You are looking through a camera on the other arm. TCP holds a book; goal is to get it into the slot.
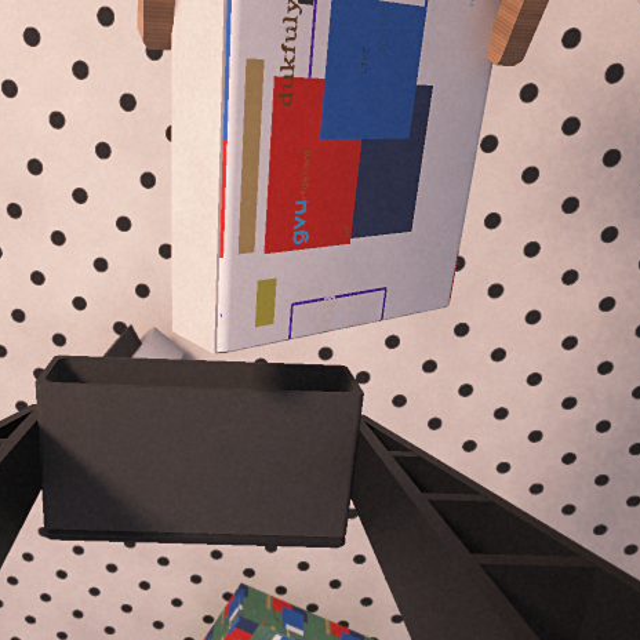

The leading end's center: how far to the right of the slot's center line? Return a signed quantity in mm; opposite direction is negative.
26.0

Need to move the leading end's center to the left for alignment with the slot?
yes

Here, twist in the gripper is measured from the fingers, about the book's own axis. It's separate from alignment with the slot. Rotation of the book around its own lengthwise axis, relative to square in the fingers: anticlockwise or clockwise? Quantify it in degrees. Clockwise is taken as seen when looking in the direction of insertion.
19° anticlockwise

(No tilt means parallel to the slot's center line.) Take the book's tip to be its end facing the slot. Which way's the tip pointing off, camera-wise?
Away from the camera.

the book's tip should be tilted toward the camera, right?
yes

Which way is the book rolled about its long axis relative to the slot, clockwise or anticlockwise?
anticlockwise
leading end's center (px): (322, 317)
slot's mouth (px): (201, 373)
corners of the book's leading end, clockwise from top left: (171, 330), (398, 289), (451, 306), (216, 354)
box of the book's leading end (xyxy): [171, 289, 451, 354]
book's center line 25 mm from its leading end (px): (333, 198)
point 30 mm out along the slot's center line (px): (205, 238)
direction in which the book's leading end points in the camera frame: [-0.03, 0.90, 0.43]
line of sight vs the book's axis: 73°
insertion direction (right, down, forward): [-0.04, 0.93, 0.36]
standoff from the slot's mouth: 14.6 mm
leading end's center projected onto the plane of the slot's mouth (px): (315, 380)
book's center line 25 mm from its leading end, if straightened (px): (333, 197)
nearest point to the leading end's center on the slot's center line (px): (203, 310)
